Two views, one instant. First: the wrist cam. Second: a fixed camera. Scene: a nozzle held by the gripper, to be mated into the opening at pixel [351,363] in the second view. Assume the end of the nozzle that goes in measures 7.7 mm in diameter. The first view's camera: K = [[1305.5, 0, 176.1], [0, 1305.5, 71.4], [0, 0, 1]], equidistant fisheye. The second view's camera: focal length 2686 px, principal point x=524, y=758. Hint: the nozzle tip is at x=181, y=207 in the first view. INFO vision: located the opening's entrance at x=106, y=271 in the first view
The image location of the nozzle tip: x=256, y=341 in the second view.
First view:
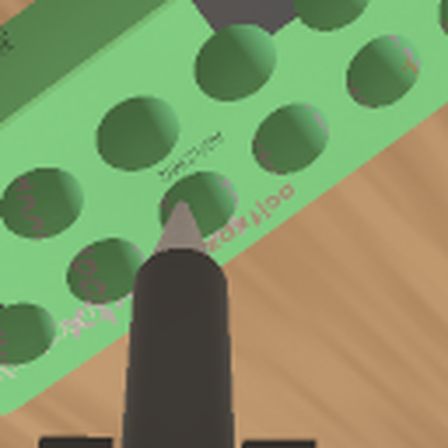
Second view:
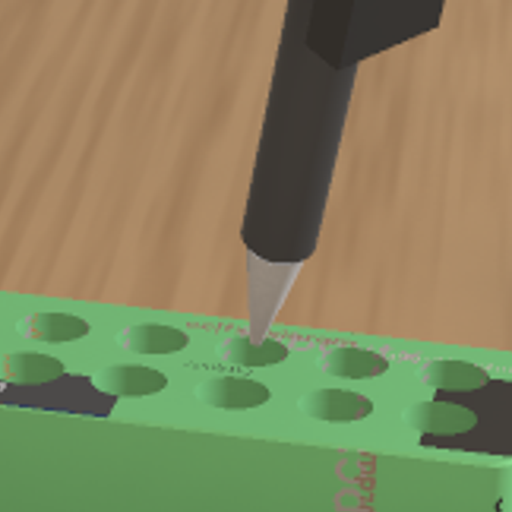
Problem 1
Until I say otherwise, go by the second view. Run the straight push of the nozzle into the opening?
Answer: Not yet. Tilt the nozzle's tail end 8.2° left and 17.6° to the far side, pivoting on its tip. Move the nozzle 12.2 mm right and 1.8 mm to the far side. Then push it straight in.
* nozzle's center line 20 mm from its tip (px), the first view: x=180, y=305
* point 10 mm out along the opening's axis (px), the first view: x=130, y=326
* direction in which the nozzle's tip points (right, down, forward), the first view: [0.01, -0.37, 0.93]
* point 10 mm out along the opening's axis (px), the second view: x=355, y=289
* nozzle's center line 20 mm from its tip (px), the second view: x=282, y=218
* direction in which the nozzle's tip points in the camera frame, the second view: [-0.24, 0.63, 0.74]
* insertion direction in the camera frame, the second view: [-0.08, 0.84, 0.53]
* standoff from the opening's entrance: 3.0 mm
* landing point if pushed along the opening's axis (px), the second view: x=255, y=363
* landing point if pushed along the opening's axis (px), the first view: x=173, y=192
